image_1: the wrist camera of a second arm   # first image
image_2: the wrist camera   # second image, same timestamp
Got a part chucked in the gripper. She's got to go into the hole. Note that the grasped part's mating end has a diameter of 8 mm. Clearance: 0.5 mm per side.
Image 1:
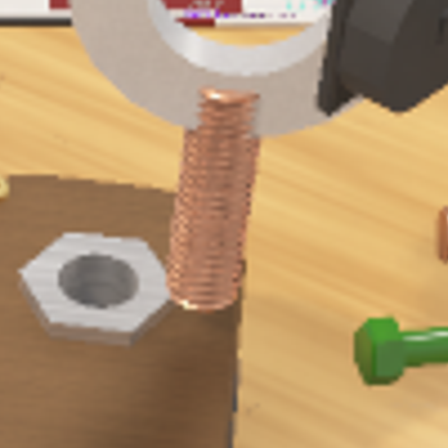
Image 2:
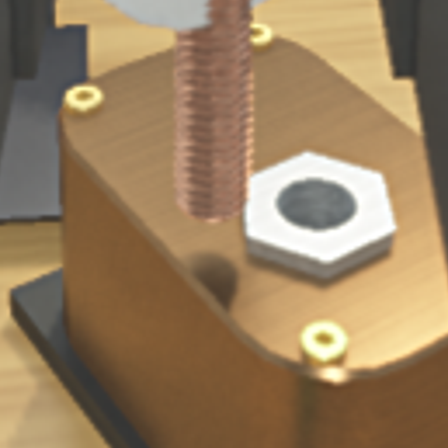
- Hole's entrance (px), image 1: (98, 280)
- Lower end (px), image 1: (201, 288)
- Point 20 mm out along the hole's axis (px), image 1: (112, 134)
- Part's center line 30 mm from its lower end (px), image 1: (234, 56)
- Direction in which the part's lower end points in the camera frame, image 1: [-0.04, 0.69, 0.72]
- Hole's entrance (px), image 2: (316, 204)
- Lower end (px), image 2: (212, 199)
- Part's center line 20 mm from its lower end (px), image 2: (213, 30)
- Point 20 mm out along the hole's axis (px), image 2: (321, 40)
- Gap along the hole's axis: 3.4 mm
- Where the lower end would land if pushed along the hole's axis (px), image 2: (212, 226)
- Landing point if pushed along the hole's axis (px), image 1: (198, 311)

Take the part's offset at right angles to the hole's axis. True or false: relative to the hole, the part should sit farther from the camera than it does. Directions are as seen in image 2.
True

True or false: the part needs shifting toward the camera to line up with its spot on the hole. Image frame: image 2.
False

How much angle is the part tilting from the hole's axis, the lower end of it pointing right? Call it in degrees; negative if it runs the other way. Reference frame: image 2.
0

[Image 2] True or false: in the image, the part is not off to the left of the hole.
False

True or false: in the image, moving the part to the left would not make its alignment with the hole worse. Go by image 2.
False

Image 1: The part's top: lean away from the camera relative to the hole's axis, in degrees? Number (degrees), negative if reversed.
0

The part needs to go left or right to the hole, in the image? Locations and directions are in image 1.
Left

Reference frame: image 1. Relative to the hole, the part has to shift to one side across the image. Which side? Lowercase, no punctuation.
left
